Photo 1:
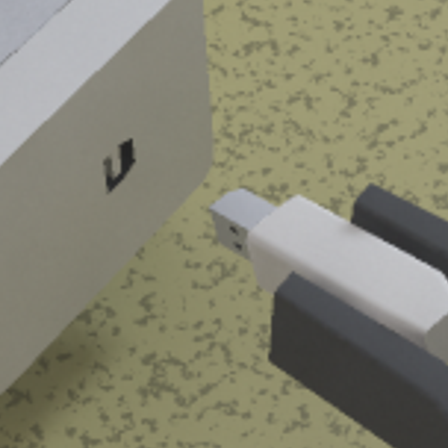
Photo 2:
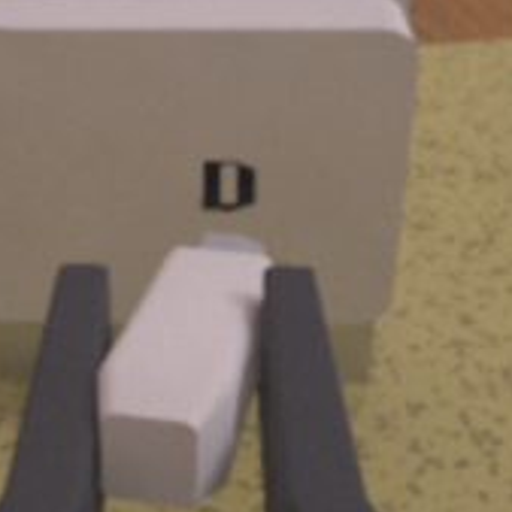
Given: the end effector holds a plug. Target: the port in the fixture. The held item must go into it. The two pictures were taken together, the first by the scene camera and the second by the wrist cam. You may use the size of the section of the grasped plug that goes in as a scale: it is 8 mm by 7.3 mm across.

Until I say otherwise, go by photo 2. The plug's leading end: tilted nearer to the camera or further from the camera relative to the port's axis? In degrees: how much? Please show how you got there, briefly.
Leading end at x=235, y=263
30 mm back along its center line: x=190, y=365
If it were straight, that would be at x=244, y=421
The difference has a component of 51.2 px nearer to the camera
At about 7.39 px/mm, that's 51.2 / 7.39 = 6.9 mm
Its rear end leans asin(6.9 / 30) = 13° that way, so its leading end points further from the camera
Answer: 13 deg further
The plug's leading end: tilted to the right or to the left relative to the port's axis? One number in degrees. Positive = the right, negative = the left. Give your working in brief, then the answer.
Leading end at x=235, y=263
30 mm back along its center line: x=190, y=365
If it were straight, that would be at x=244, y=421
The difference has a component of 50.0 px to the left
At about 9.52 px/mm, that's 50.0 / 9.52 = 5.3 mm
Its rear end leans asin(5.3 / 30) = 10° that way, so its leading end points to the right
Answer: 10
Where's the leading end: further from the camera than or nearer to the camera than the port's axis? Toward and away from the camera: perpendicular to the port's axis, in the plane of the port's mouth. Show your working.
Photo 2: leading end at x=235, y=263, port at x=229, y=186
Photo 1: leading end at x=229, y=212, port at x=119, y=164
Let g be the gap along the axis, d the offset away from photo 2's camera, and s the offset to the right in photo 2
s ≈ 0.2 mm
In photo 2 it looks 9.9 mm out along the axis: 0.5 g + 0.86 d = 9.9
In photo 1 it looks 19.7 mm out along the axis: 0.89 g + 0.4 d + 0.23 s = 19.7
Solving: g = 22.9 mm, d = -1.8 mm
Answer: Nearer
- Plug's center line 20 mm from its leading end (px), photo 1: x=312, y=260
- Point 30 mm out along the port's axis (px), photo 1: x=264, y=238
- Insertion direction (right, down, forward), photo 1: [-0.79, -0.39, 0.46]
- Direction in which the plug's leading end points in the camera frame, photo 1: [-0.63, -0.34, 0.70]
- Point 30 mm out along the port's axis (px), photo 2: x=236, y=308
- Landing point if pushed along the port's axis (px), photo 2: x=229, y=174
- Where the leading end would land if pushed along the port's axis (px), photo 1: x=119, y=156
